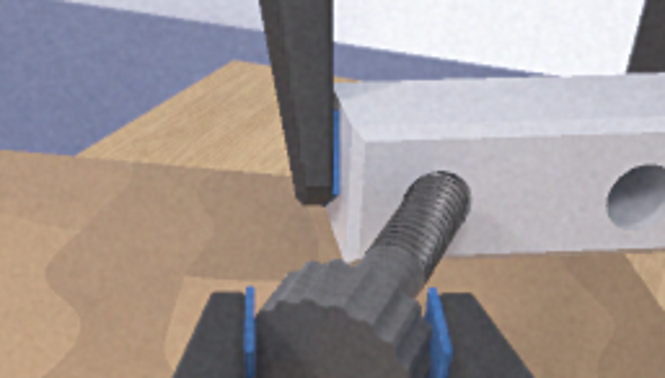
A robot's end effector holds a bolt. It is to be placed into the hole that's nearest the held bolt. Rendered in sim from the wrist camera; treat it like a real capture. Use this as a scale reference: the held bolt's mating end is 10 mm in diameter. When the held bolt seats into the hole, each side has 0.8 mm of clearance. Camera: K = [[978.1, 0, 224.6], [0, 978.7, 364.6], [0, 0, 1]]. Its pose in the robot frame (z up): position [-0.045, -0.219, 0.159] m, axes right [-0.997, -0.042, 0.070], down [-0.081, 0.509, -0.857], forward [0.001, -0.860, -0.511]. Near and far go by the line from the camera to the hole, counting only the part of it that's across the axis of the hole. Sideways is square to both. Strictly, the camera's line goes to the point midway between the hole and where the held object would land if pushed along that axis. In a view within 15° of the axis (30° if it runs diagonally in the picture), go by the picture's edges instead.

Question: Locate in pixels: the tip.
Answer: (441, 199)

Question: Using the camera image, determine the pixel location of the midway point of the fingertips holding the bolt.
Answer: (337, 336)

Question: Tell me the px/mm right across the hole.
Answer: 6.4

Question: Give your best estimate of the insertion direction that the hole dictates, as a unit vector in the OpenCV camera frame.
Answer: [-0.05, -0.52, 0.85]

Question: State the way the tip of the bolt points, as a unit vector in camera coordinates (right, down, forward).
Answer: [0.48, -0.62, 0.63]

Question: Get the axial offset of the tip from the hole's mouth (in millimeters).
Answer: 2.7

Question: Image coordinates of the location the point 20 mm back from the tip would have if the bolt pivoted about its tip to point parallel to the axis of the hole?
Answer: (474, 253)

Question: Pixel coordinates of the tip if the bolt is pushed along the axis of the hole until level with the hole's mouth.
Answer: (437, 193)

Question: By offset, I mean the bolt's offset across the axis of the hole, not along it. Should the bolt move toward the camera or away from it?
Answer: away

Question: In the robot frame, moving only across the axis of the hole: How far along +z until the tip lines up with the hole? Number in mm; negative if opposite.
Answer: -2.0

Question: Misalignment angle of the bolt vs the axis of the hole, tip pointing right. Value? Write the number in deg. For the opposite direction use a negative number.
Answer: 33

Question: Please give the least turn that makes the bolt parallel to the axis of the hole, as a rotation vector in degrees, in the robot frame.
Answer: [14, 2, 31]

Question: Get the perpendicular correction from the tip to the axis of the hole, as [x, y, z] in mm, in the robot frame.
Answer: [-0.3, 0.0, -2.0]

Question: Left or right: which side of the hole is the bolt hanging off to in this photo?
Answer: right

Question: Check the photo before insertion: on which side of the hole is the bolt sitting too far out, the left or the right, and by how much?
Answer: The right, 1.1 mm
